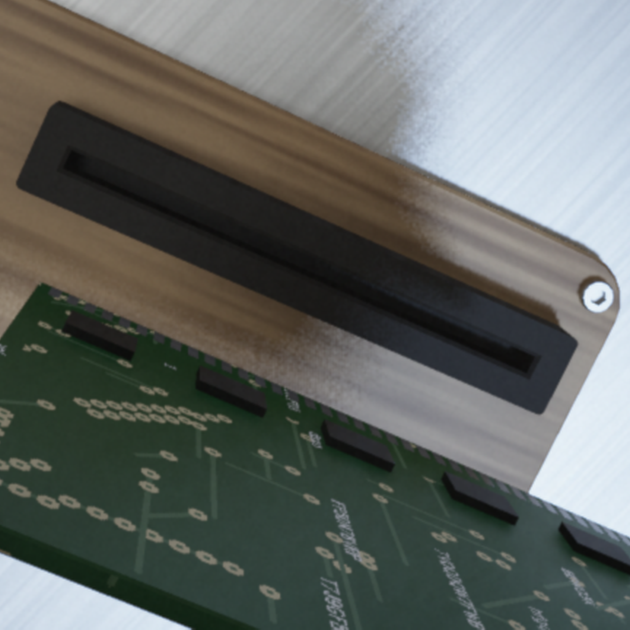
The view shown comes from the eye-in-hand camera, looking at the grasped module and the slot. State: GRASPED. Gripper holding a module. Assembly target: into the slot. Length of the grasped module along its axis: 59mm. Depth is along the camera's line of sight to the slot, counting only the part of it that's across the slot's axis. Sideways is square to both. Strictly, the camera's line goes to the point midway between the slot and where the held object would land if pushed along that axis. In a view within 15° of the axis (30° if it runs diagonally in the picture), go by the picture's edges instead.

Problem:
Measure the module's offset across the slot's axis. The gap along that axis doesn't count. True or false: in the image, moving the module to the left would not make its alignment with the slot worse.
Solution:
False

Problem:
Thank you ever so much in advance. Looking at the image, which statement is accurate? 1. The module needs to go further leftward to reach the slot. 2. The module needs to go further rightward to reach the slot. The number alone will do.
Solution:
2

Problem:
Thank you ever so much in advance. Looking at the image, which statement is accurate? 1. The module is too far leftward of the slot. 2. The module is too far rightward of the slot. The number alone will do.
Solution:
1

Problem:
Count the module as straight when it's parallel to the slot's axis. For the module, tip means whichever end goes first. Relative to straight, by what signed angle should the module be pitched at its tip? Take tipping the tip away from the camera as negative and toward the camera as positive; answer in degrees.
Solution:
+2°

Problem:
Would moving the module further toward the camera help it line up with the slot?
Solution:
Yes

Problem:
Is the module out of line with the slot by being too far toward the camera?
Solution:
No

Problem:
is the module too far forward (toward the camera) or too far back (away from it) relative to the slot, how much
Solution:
too far back, 8 mm
